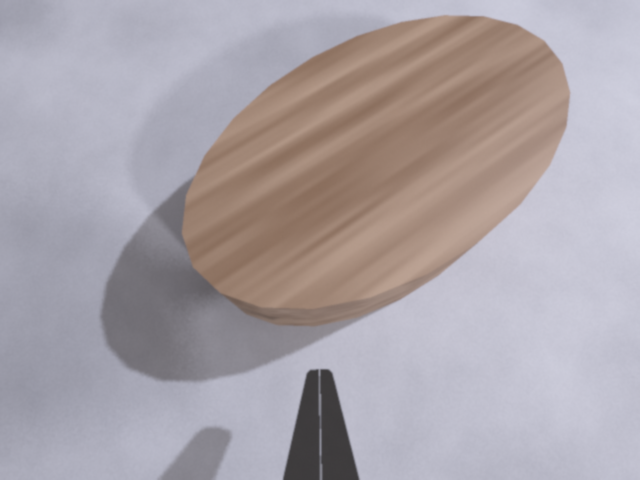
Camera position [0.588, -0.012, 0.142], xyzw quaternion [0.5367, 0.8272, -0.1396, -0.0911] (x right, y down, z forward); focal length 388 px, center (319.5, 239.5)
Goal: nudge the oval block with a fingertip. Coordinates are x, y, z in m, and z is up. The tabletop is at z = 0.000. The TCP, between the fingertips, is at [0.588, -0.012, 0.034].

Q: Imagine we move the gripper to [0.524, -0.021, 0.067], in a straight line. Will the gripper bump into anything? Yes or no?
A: No

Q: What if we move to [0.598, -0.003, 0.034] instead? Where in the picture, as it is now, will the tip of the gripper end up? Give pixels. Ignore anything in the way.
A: [336, 428]

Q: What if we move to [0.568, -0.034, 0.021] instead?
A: [280, 283]

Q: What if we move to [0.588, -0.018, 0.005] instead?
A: [301, 366]

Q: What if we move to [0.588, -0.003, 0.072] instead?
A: [368, 398]
